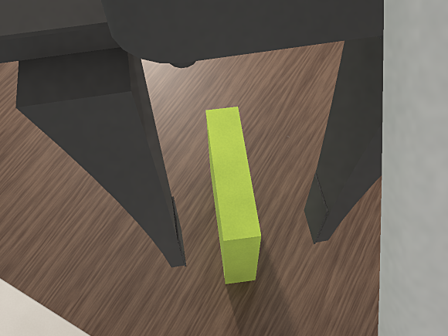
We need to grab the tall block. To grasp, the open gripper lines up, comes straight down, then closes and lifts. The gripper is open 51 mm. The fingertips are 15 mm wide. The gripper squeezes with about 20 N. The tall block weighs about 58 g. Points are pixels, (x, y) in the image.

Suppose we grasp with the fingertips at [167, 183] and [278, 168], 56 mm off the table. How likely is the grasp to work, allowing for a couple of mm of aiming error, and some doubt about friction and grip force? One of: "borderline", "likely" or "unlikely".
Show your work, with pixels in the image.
Way in: clear.
The fingers overlap it by 4 mm from their tips.
Width at the pads: 15 mm
Once gripped, the pads press on it head-on.
Weight: about 58 g
Center of mass: [231, 198], 1 mm horizontally from the middle of where it's gripped
The pads can hold that.
Answer: likely
